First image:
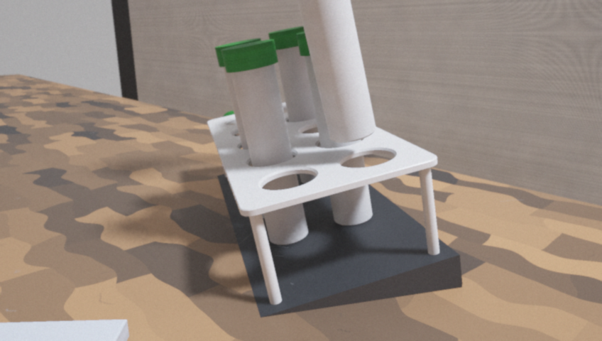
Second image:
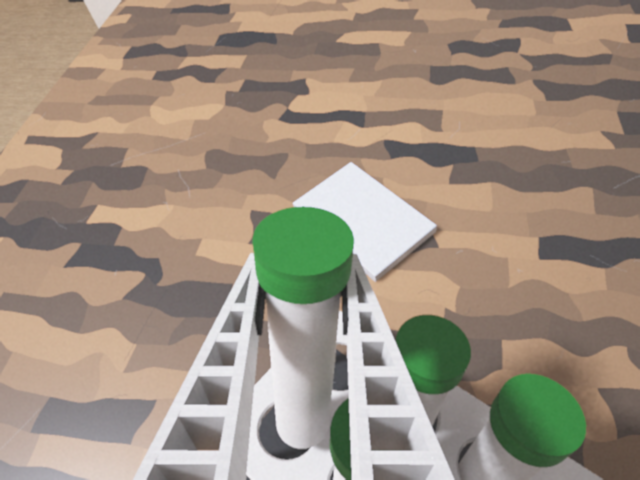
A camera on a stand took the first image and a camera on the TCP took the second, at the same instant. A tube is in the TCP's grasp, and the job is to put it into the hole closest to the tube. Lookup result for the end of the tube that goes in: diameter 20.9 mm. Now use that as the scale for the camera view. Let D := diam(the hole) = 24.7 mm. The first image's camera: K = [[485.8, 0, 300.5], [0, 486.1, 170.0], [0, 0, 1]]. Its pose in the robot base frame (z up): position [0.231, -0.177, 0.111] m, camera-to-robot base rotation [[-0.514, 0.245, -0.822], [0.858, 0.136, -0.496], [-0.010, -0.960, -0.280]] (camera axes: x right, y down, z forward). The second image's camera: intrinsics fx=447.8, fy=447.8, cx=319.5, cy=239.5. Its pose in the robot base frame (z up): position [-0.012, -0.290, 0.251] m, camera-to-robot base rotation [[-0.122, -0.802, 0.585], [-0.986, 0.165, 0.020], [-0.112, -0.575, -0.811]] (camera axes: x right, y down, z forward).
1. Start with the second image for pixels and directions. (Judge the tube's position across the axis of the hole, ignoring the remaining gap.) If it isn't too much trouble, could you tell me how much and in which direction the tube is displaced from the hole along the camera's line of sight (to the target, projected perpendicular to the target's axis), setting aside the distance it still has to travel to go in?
2.7 mm toward the camera
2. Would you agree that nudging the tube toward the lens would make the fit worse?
Yes
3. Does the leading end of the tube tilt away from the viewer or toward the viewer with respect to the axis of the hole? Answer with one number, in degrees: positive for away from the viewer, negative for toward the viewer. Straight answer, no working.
-3
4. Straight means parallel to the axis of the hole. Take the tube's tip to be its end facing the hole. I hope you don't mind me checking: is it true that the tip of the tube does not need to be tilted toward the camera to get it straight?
Yes
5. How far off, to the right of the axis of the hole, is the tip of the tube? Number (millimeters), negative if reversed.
6.2
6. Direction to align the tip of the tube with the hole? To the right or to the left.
left
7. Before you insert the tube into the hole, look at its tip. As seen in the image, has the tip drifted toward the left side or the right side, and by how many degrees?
The left side, 2 degrees
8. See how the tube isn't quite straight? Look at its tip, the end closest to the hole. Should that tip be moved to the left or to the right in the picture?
Right
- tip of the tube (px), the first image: (353, 134)
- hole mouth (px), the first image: (366, 157)
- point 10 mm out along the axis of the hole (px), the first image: (363, 135)
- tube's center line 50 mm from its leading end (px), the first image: (328, 22)
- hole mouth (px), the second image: (288, 427)
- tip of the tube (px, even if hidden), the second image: (302, 423)
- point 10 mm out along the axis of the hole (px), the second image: (286, 418)
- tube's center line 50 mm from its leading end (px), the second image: (303, 353)
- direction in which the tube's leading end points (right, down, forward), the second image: [-0.03, 0.73, 0.68]
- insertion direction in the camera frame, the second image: [0.00, 0.69, 0.72]
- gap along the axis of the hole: 9.8 mm
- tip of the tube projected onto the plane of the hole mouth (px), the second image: (303, 432)
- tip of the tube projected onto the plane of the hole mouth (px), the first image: (356, 155)
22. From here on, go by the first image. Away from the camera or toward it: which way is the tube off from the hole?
away
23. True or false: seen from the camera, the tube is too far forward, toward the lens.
False
